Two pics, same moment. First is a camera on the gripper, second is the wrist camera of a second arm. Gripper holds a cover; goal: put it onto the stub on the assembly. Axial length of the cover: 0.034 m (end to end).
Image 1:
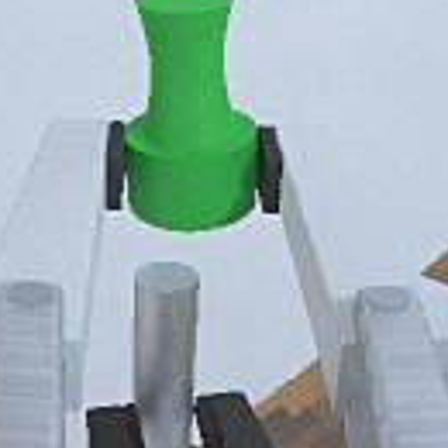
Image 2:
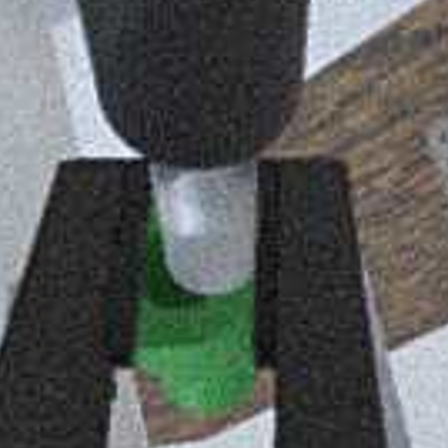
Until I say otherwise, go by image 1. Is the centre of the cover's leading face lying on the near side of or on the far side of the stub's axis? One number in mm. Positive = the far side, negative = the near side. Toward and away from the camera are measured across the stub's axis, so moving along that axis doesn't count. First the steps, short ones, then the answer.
Image 1: leading end at (192, 200), stub at (166, 276)
Image 2: leading end at (179, 266), stub at (211, 250)
Let g be the gap along the axis, d the offset away from image 1's camera, and s the offset to the right in image 1
s ≈ 3.7 mm
In image 1 it looks 12.4 mm out along the axis: 0.88 g + 0.48 d - 0.01 s = 12.4
In image 2 it looks 1.6 mm out along the axis: 0.37 g - 0.92 d + 0.11 s = 1.6
Solving: g = 12.2 mm, d = 3.6 mm
So: 3.6
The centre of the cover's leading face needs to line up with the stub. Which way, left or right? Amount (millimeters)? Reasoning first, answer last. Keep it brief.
Leading end at (192, 200), stub at (166, 276)
Gap along the axis ≈ 12.2 mm
Pushed straight on, it lands at (190, 267)
Its miss has a component of 22.7 px right
Scale that way ≈ 6.19 px/mm
Offset = 22.7 / 6.19 = 3.7 mm
So: left, 3.7 mm
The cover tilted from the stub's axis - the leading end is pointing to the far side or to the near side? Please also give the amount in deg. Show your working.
Leading end at (192, 200)
30 mm back along its center line: (185, 22)
If it were straight, that would be at (200, 17)
The difference has a component of 3.8 px to the near side
At about 1.57 px/mm, that's 3.8 / 1.57 = 2.4 mm
Its tail end leans asin(2.4 / 30) = 5° that way, so its leading end points to the far side
So: far side, 5°
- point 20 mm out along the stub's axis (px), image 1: (170, 162)
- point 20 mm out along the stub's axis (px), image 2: (215, 309)
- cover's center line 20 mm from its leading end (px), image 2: (199, 327)
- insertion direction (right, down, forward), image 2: [0.04, -0.49, -0.87]
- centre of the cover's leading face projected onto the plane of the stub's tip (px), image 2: (174, 228)
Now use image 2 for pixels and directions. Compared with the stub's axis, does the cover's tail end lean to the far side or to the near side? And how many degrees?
near side, 4°
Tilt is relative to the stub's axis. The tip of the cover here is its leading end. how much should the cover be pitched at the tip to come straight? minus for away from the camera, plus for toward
+4°
